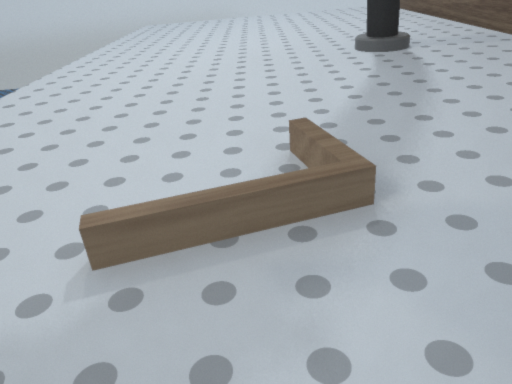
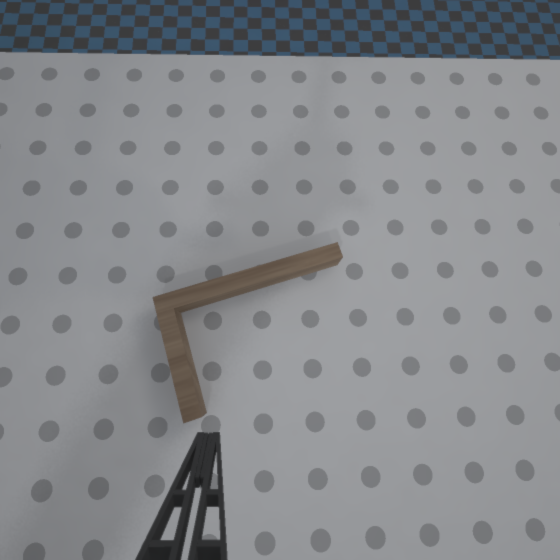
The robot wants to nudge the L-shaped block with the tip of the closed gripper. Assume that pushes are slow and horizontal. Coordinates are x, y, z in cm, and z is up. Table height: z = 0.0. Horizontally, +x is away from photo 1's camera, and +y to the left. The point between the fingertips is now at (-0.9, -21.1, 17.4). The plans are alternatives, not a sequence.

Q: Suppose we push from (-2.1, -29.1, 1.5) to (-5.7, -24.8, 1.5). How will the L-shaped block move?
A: It slides along with almost no turn.

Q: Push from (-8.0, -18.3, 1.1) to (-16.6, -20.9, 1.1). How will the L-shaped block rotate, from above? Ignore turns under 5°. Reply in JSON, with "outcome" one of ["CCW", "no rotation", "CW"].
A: {"outcome": "CCW"}

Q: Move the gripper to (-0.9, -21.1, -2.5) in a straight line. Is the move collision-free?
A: No.

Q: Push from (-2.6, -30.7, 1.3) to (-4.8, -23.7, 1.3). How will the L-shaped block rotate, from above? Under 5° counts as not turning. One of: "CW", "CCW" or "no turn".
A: CCW

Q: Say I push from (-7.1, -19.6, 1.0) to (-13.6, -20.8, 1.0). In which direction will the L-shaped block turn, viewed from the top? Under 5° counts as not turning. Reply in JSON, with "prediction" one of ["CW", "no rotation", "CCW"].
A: {"prediction": "CCW"}

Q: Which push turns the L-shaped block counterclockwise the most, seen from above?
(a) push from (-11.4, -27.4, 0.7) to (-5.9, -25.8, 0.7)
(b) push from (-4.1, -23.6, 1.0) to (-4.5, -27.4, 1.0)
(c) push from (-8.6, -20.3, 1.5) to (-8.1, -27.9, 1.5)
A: (a)

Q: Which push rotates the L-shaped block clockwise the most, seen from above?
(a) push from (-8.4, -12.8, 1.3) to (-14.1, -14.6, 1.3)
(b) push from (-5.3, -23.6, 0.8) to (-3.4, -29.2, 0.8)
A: (b)
